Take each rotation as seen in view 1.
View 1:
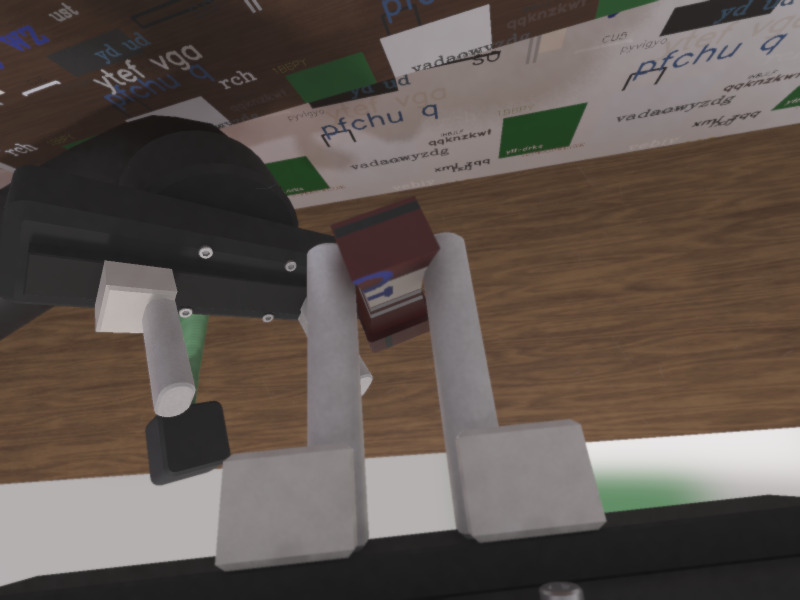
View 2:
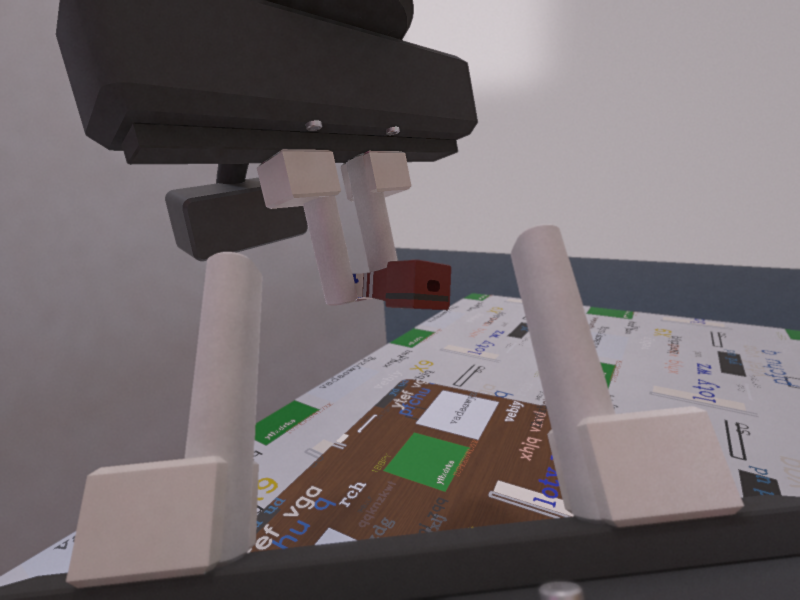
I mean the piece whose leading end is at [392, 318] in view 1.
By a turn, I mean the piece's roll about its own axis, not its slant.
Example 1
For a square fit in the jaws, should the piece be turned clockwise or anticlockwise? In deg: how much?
17 degrees clockwise
